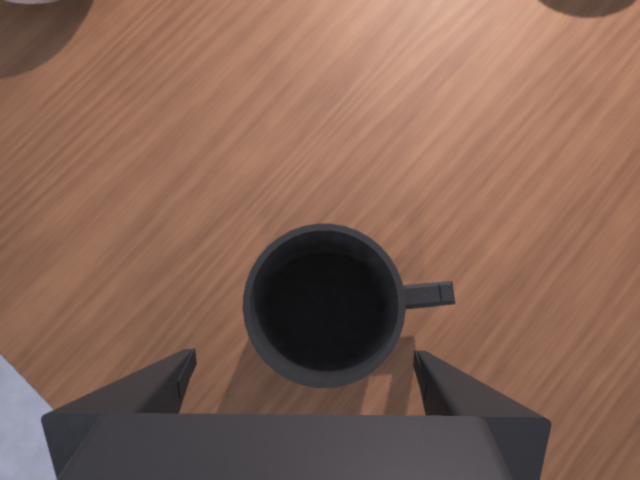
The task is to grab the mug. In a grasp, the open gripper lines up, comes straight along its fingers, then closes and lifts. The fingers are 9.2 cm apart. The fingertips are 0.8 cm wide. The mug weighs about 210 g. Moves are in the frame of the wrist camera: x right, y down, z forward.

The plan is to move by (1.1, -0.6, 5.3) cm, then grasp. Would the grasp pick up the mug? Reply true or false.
true
